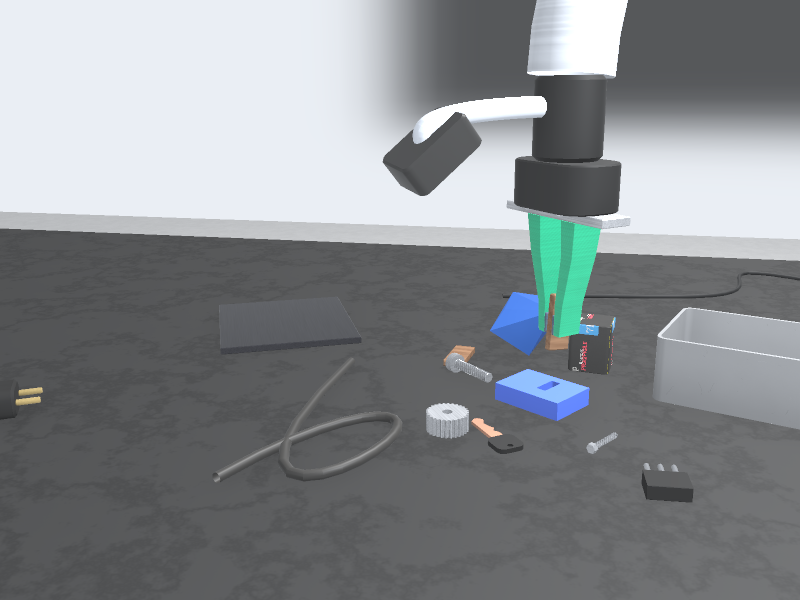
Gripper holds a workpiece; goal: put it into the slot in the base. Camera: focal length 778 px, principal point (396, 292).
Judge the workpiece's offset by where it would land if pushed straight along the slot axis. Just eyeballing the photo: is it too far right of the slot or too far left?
It's too far right.

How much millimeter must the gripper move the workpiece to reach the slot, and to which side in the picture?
4 mm to the left

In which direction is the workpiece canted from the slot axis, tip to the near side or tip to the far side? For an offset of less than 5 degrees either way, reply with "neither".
Near side

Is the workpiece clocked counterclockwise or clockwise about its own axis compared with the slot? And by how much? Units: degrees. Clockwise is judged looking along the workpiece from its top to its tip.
Clockwise, 15.3 degrees
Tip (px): (556, 349)
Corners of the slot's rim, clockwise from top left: (536, 387), (551, 380), (560, 383), (545, 390)
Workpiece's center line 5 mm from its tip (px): (556, 342)
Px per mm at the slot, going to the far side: 0.5
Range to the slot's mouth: 58.5 cm
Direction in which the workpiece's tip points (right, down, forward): [-0.06, 0.99, 0.15]
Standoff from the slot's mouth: 29 mm
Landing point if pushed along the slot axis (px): (554, 387)
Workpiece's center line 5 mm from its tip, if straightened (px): (556, 342)
